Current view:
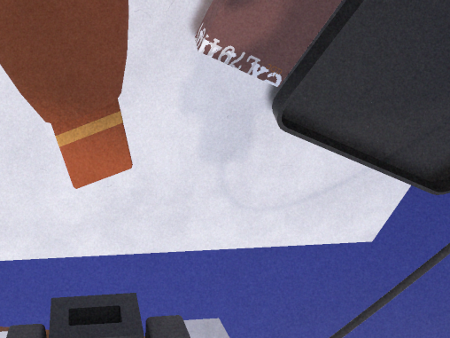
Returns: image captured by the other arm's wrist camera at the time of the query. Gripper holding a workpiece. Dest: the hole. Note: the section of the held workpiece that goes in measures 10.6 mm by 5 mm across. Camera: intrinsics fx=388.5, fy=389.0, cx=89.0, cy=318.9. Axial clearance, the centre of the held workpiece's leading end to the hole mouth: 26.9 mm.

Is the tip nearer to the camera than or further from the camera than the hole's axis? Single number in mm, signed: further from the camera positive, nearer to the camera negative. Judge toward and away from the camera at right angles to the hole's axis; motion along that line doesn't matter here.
7

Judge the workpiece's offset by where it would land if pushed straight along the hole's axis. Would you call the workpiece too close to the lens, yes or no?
No

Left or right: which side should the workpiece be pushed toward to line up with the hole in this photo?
left

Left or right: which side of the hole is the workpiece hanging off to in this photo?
right

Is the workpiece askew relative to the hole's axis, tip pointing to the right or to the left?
right

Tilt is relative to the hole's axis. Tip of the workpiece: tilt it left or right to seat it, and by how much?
Left by 13.7°

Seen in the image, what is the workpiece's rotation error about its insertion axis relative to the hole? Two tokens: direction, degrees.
anticlockwise 7.8

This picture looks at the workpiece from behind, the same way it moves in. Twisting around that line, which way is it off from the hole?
Counterclockwise.

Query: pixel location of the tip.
(101, 173)

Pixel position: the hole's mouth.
(94, 315)

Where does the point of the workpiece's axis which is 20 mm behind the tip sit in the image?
(62, 39)

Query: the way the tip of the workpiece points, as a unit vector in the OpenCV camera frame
[0.29, 0.67, 0.68]

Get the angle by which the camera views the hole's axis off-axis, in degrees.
47.4 degrees

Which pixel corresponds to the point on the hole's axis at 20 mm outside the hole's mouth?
(89, 230)

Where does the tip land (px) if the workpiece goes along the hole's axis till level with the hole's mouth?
(105, 293)

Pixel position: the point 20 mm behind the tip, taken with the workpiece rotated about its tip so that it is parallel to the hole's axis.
(96, 30)
